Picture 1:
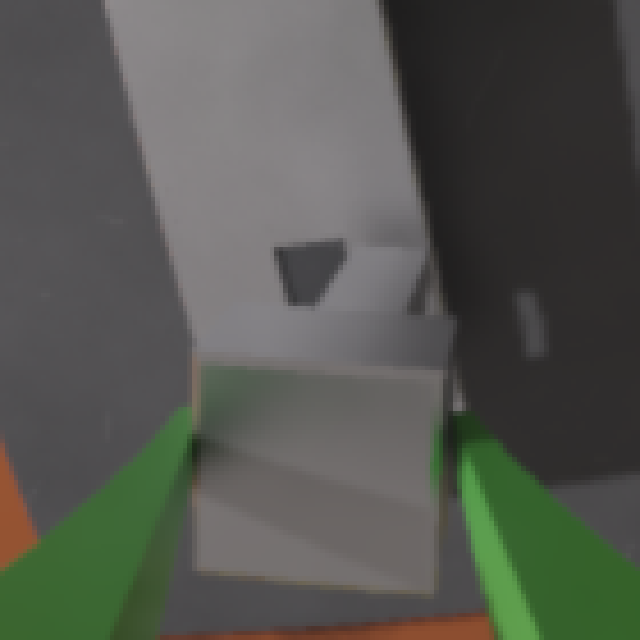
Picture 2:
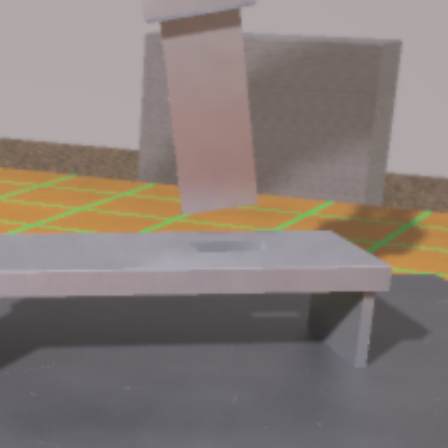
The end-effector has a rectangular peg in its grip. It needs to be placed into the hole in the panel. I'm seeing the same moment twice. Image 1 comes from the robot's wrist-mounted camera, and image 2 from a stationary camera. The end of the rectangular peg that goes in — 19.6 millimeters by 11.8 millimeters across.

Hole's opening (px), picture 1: (320, 296)
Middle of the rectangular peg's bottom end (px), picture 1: (390, 305)
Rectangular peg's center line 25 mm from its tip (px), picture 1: (369, 353)
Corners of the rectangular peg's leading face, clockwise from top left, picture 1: (355, 245), (428, 249), (424, 365), (352, 360)
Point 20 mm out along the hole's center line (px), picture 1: (303, 352)
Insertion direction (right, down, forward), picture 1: [0.07, -0.22, 0.97]
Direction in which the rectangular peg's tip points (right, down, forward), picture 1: [0.10, -0.04, 0.99]
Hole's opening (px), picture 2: (231, 246)
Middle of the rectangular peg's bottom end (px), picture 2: (218, 204)
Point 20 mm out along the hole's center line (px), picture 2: (237, 167)
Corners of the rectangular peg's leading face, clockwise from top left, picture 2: (181, 205), (254, 194), (258, 203), (182, 215)
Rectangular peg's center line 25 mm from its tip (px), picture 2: (208, 108)
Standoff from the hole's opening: 8.5 mm
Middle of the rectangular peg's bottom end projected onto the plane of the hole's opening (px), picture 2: (216, 236)
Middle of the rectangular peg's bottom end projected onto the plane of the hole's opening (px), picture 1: (394, 283)
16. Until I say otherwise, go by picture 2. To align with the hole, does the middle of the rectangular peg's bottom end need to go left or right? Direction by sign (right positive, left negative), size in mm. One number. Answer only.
+4.0
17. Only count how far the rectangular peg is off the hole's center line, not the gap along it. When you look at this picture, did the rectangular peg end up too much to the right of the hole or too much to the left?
left
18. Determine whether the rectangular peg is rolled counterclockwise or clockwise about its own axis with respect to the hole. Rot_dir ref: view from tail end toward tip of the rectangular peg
Clockwise
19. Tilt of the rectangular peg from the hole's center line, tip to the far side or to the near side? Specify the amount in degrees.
Far side, 3°
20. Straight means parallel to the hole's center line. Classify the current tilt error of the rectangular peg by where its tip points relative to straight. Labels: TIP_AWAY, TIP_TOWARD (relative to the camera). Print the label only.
TIP_AWAY
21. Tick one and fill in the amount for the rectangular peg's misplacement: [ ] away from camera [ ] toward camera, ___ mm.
Away from camera, 12.1 mm
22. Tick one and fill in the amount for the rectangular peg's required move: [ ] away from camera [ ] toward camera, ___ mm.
Toward camera, 12.1 mm
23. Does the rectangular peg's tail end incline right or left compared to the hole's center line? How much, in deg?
Left, 10°
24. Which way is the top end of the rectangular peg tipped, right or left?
It's tipped left.
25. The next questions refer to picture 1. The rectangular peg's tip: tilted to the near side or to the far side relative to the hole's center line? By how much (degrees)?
Far side, 10°
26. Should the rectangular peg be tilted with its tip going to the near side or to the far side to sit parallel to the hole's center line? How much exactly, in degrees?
Near side, 10°
